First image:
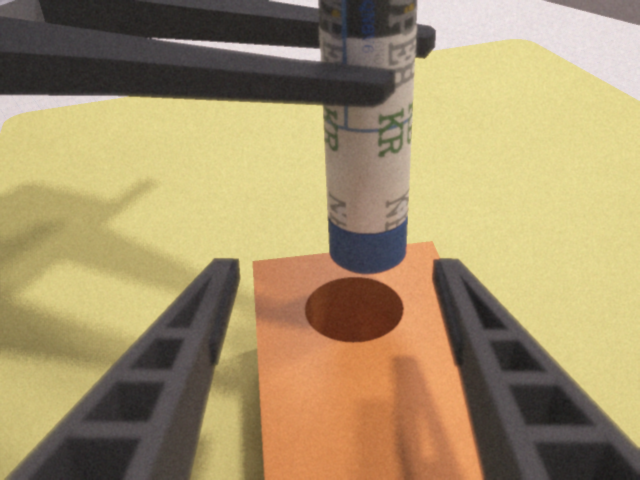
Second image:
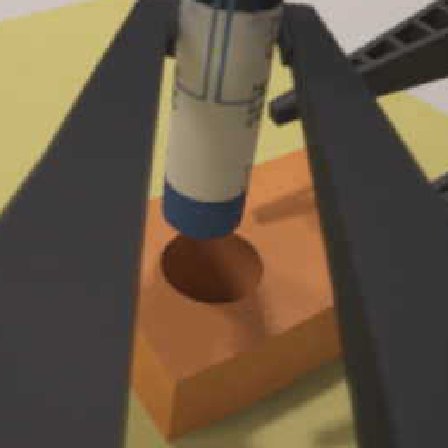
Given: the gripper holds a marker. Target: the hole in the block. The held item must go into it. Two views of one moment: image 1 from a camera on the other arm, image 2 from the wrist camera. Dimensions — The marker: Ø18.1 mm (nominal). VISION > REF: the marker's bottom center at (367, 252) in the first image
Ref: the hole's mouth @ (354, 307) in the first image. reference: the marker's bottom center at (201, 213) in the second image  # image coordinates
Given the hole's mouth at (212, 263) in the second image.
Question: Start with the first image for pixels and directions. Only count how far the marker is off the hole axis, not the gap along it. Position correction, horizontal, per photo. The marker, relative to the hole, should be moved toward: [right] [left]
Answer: Left
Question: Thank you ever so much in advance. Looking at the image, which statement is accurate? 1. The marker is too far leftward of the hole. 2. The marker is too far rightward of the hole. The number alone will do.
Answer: 2
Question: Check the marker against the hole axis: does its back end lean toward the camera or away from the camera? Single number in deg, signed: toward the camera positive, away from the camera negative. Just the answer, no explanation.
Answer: 1
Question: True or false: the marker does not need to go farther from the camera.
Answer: True
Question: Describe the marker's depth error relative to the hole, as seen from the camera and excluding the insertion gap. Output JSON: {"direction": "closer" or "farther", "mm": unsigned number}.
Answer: {"direction": "farther", "mm": 3}
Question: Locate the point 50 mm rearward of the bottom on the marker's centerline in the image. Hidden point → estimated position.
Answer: (367, 42)
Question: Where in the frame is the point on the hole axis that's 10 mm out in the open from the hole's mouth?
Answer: (353, 275)
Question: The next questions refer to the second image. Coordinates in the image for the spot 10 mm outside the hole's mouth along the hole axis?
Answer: (216, 235)
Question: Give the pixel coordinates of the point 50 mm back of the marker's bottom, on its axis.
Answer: (230, 10)
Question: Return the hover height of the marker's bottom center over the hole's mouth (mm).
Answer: 15 mm
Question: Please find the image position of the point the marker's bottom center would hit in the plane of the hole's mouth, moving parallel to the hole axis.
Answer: (196, 256)
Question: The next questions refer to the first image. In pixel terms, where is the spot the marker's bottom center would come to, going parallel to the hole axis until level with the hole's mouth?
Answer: (368, 300)
